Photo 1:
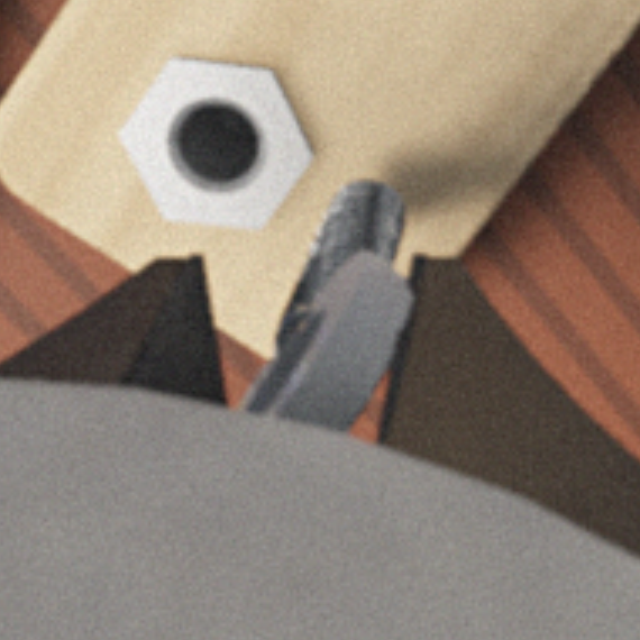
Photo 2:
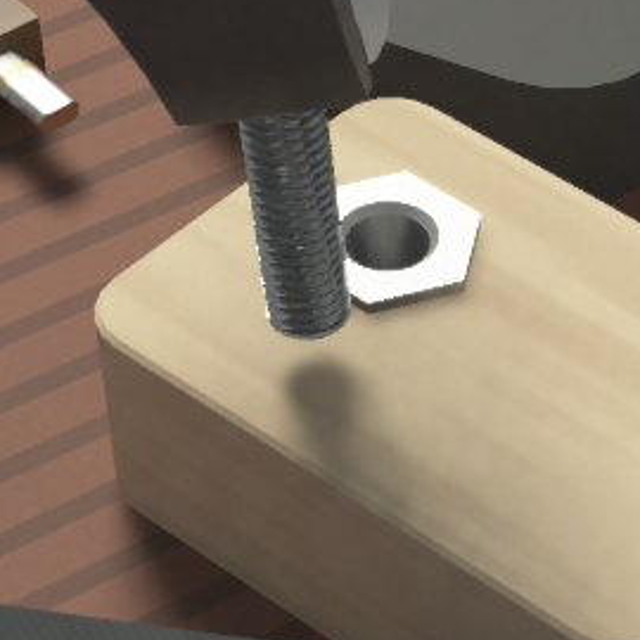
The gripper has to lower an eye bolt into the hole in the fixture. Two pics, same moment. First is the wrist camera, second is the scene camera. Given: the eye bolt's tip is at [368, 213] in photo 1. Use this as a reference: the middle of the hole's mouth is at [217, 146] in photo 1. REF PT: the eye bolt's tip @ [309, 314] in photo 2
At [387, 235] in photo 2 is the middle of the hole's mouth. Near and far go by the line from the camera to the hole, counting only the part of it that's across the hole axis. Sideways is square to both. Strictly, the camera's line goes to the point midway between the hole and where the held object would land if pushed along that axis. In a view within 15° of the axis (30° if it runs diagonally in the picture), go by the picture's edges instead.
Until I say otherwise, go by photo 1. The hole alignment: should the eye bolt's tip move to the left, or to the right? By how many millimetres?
Left, 16.5 mm

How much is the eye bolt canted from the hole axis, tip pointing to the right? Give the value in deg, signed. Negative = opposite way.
1

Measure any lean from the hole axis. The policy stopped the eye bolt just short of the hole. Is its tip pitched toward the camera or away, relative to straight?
Its tip is pitched toward the camera.

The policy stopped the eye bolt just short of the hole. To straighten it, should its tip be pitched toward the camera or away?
Its tip should be pitched away from the camera.

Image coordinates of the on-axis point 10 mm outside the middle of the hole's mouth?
[198, 172]

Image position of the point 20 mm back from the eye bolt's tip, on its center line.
[338, 295]

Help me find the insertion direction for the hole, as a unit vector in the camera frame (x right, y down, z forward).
[-0.06, -0.36, 0.93]

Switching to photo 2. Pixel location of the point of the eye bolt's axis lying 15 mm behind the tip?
[292, 186]

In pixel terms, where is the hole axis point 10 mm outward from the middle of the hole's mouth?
[385, 157]

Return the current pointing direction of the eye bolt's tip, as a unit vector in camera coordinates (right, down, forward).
[0.02, 0.71, 0.71]

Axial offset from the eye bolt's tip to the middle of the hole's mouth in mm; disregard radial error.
3.7 mm

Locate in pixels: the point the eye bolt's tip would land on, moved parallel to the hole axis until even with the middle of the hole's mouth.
[311, 343]

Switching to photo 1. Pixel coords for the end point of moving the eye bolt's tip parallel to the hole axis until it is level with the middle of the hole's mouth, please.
[371, 203]

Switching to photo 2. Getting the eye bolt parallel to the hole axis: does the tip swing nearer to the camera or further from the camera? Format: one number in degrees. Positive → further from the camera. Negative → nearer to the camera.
4

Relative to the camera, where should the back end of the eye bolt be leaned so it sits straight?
Toward the camera
